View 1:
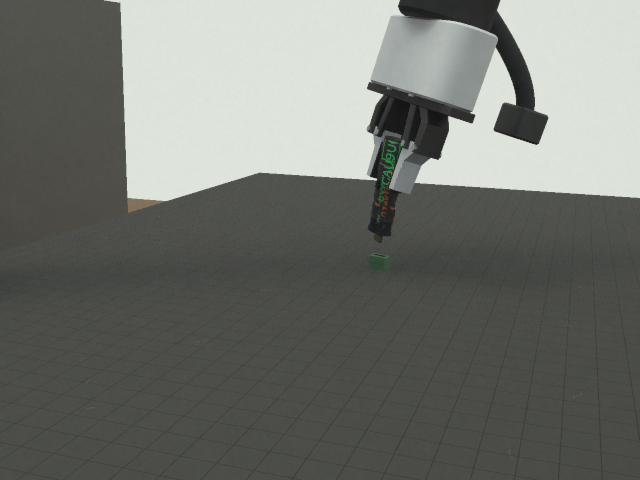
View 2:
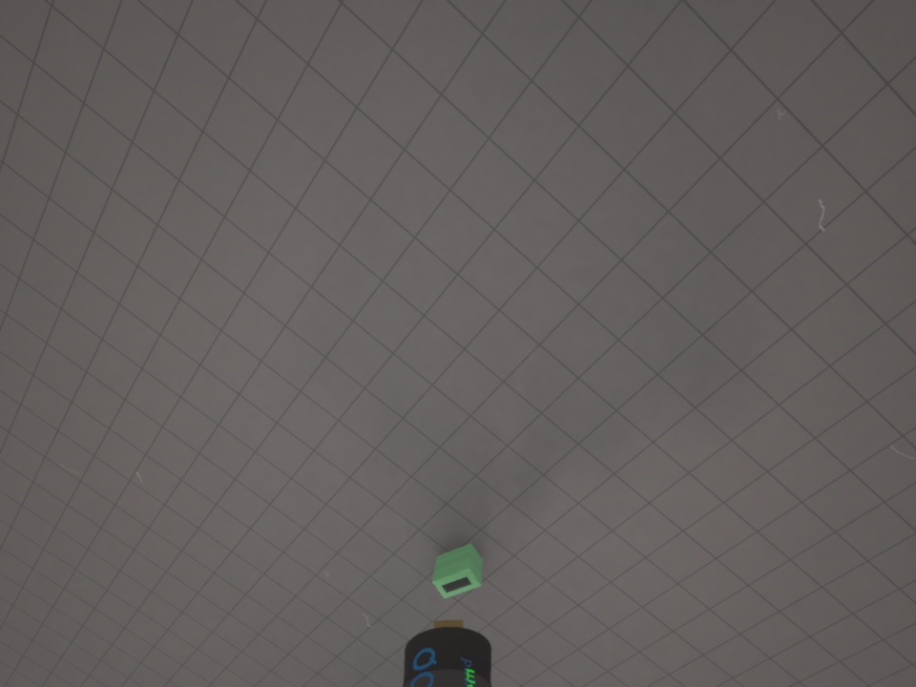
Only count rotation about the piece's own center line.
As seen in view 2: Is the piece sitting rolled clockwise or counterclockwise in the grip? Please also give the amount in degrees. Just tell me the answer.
counterclockwise, 3°
